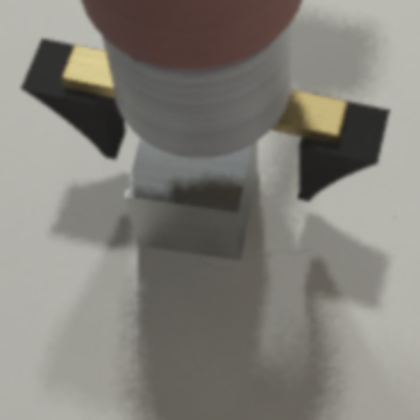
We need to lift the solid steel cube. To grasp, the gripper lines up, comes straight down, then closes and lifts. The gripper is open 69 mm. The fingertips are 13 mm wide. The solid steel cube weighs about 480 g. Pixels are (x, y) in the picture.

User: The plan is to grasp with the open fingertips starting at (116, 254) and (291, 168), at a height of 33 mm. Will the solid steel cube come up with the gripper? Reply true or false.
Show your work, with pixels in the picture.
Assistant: Way in: clear.
The fingers overlap it by 7 mm from their tips.
They meet a corner or a slope.
That's too steep for friction to hold.
Answer: false
